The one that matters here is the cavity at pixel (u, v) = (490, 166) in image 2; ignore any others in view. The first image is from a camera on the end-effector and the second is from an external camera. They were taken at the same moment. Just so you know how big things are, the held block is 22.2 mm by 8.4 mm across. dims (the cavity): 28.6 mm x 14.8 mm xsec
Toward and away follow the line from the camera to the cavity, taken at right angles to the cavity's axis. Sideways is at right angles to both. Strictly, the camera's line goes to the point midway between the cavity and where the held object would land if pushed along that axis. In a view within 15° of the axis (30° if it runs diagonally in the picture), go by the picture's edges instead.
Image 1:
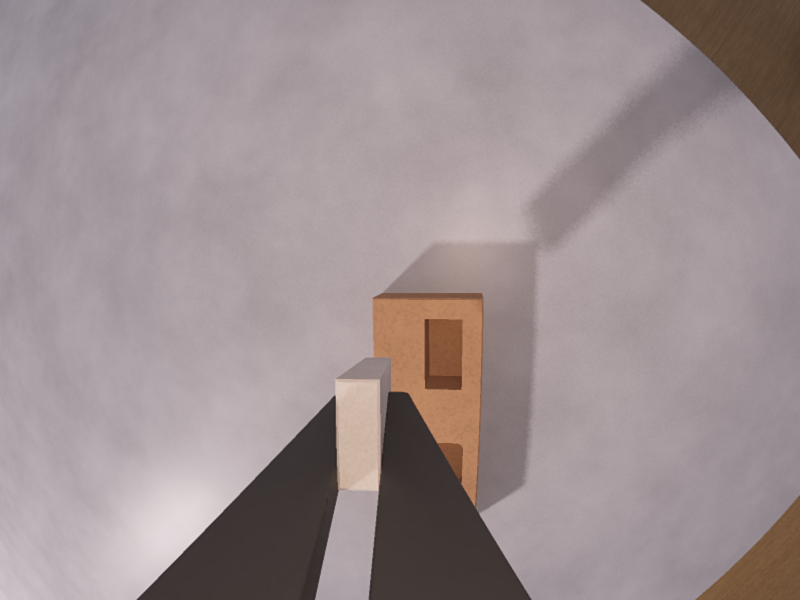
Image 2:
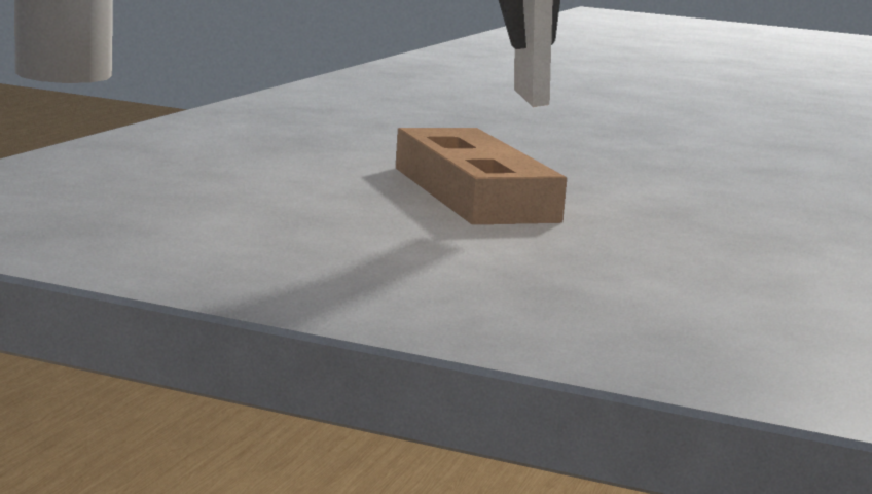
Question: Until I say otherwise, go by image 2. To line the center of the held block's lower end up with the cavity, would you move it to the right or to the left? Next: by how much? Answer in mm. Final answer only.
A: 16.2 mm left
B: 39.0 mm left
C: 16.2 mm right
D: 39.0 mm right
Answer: A
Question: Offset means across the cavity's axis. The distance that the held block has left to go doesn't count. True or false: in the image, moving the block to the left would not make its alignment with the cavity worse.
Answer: True
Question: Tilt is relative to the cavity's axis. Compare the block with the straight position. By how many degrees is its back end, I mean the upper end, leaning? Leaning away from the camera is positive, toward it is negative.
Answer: -13°
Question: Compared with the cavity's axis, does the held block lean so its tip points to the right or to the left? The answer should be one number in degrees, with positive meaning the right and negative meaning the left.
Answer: +4
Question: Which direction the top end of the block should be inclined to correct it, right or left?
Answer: It should be inclined to the right.
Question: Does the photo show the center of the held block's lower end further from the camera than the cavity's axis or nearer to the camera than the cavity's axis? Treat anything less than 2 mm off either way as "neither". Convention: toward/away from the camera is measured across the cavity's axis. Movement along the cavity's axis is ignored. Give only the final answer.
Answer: further
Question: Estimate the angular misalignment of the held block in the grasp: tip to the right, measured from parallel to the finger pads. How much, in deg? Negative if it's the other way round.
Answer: 0
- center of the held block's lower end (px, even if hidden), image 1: [378, 390]
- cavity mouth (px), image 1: [443, 355]
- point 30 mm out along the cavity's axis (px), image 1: [437, 376]
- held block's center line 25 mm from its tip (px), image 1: [373, 402]
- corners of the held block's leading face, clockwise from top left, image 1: [367, 358], [389, 358], [389, 420], [367, 420]
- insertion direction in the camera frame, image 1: [0.15, -0.12, 0.98]
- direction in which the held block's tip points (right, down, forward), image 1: [0.00, 0.06, 1.00]
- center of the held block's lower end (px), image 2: [531, 98]
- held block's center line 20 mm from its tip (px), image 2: [532, 56]
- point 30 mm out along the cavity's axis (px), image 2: [495, 100]
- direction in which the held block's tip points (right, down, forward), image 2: [0.01, 0.88, 0.47]
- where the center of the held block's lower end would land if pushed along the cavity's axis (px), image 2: [526, 163]
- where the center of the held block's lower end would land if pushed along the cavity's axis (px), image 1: [394, 366]
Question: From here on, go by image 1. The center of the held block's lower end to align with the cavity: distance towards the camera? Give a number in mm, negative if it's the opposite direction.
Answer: +12.9
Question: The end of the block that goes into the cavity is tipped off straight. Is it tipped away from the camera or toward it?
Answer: away
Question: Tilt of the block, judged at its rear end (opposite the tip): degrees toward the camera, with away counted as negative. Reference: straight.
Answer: 13°
